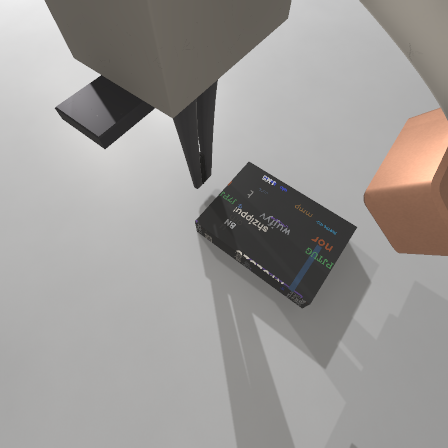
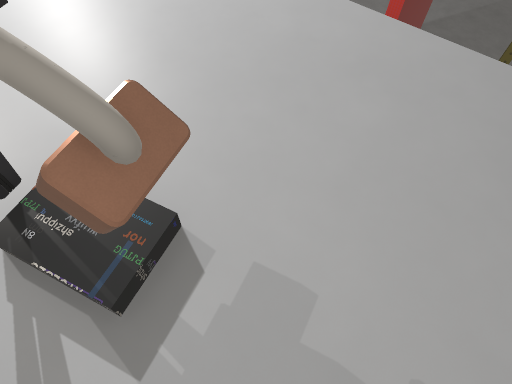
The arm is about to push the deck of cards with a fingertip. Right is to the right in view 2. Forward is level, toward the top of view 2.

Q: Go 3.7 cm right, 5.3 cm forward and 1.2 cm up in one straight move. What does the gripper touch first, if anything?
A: Nothing
